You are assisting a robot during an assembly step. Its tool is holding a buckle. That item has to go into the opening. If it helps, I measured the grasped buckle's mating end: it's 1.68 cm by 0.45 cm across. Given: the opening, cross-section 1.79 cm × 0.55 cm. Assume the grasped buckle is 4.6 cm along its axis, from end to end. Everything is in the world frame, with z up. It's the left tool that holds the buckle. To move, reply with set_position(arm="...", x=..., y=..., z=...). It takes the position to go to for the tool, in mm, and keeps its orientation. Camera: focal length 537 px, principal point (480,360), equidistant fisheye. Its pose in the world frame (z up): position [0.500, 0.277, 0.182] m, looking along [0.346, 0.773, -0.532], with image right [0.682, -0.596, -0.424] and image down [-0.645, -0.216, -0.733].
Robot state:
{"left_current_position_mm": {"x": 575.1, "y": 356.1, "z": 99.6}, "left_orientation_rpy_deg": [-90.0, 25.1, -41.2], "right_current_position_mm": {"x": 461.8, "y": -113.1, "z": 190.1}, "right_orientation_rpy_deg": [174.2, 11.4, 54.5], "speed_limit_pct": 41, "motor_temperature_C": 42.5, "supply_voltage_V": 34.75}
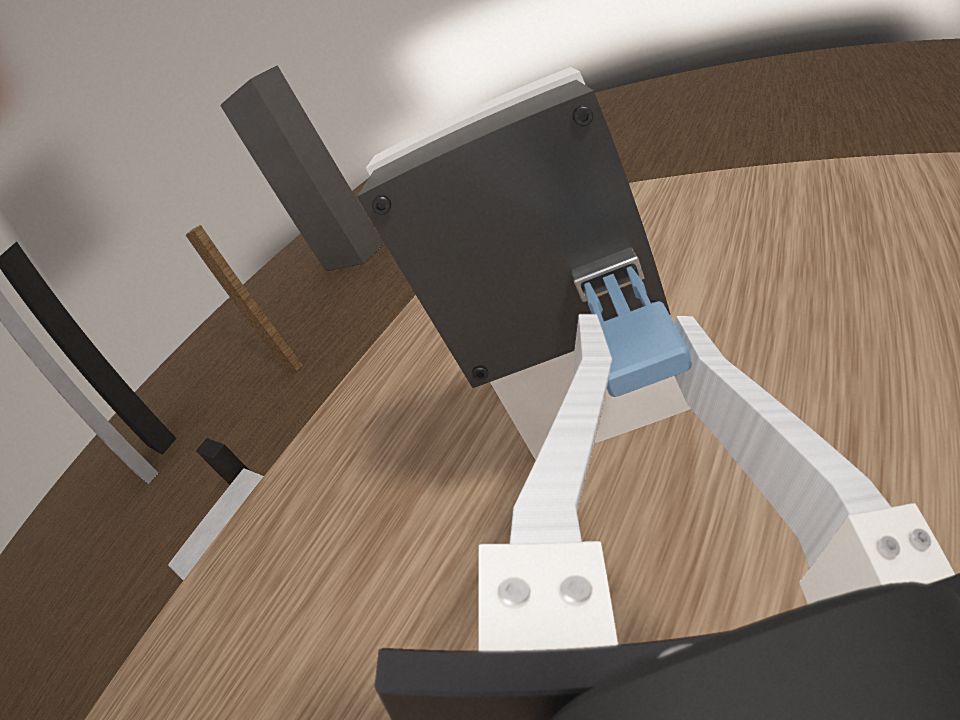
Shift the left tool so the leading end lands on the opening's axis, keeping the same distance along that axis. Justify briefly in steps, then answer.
Now at {"x": 575.1, "y": 356.1, "z": 99.6}
Move by {"x": 0.1, "y": -0.1, "z": -0.4}
x: 575.1 + 0.1 = 575.2
y: 356.1 - 0.1 = 356.0
z: 99.6 - 0.4 = 99.2
Final answer: set_position(arm="left", x=575.2, y=356.0, z=99.2)
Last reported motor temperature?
42.5 C
